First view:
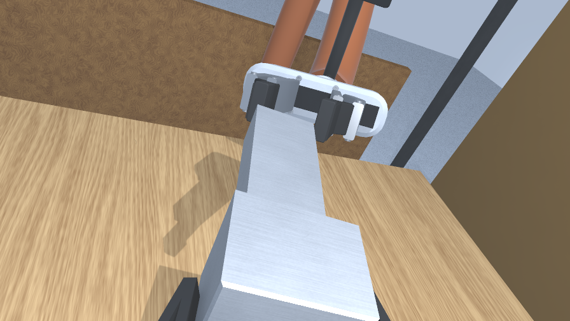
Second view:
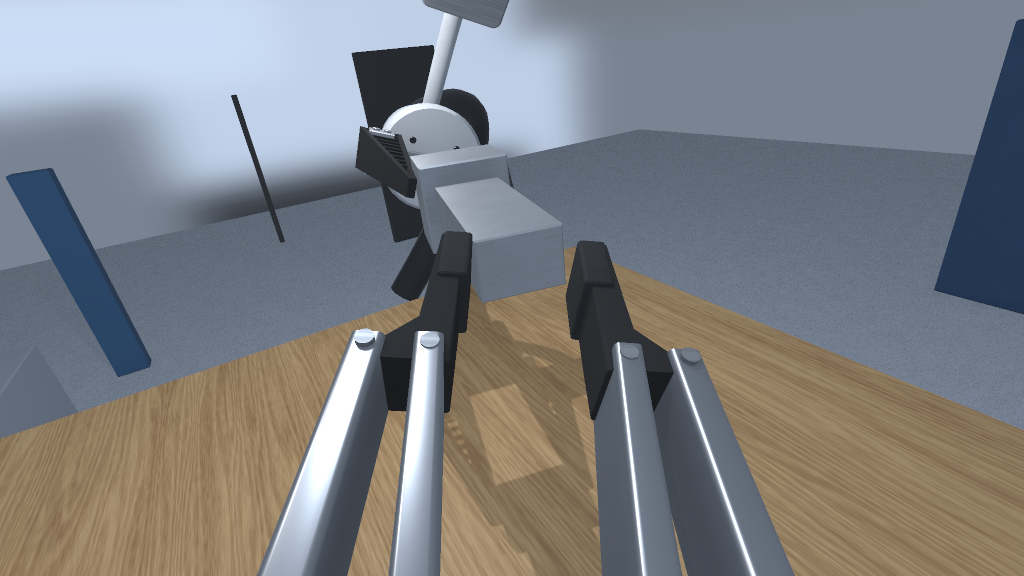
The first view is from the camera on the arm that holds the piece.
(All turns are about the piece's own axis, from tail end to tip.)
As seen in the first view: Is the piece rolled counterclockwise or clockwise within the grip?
clockwise
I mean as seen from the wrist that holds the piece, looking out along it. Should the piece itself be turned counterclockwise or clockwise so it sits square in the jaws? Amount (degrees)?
20° counterclockwise
